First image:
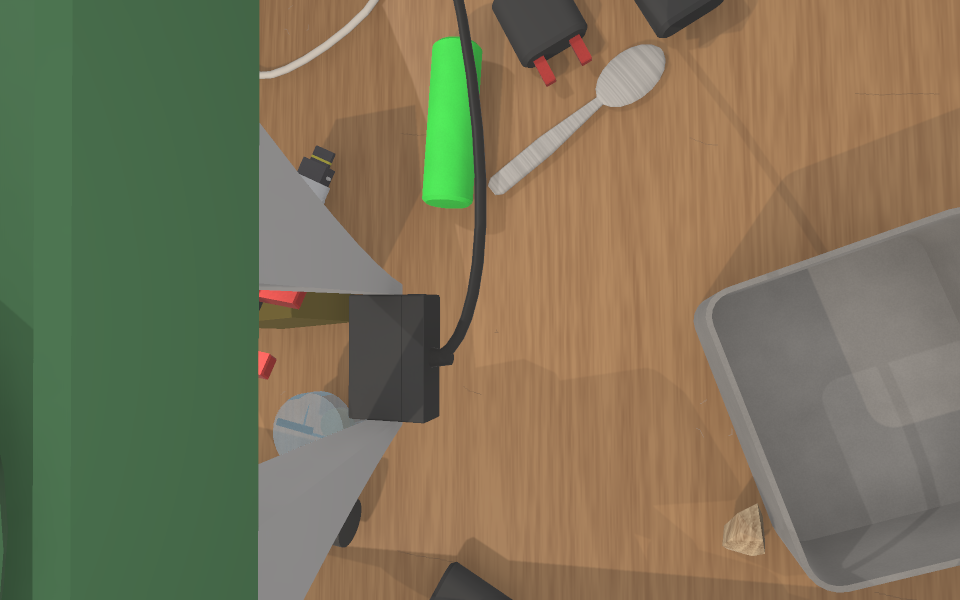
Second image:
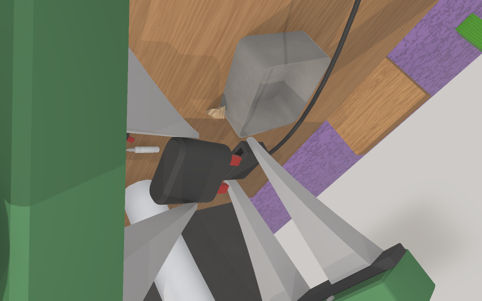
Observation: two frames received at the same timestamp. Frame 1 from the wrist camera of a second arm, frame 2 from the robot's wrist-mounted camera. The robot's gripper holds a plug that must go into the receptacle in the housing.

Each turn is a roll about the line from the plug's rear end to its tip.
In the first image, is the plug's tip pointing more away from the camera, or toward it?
toward

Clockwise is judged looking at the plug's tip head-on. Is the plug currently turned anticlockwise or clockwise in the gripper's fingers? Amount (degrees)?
anticlockwise, 24.8 degrees
